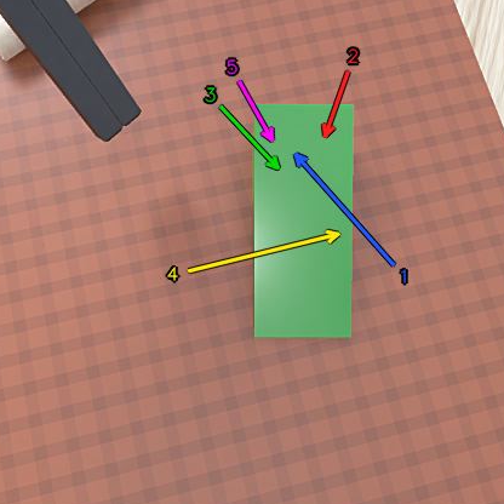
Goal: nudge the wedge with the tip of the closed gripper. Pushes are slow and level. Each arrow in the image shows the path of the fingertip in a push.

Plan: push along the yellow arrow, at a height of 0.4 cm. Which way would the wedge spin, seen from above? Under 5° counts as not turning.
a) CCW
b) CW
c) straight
a
